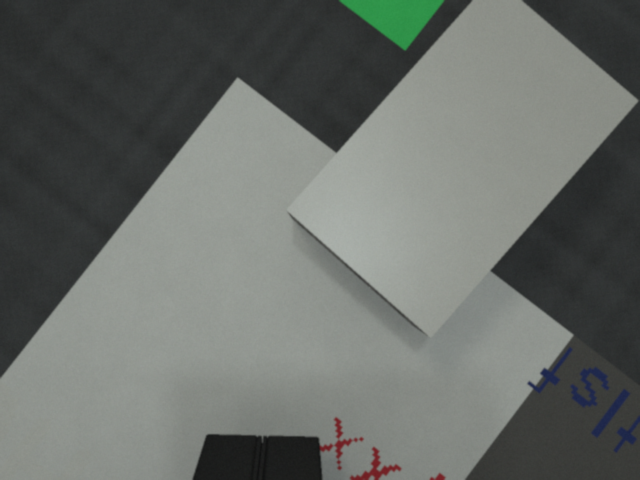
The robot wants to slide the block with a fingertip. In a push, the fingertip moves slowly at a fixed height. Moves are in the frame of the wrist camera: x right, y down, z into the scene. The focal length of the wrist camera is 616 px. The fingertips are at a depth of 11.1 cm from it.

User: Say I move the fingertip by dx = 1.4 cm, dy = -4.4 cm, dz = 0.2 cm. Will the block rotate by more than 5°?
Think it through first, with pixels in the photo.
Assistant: The push goes from (264, 471) to (341, 227).
In the photo, it goes mostly up.
The center of mass is at (450, 164). Projected to the push's height, it's at (447, 167).
The push's line passes left of the center of mass.
Pushing up, left of the center of mass, turns it clockwise.
Answer: Yes
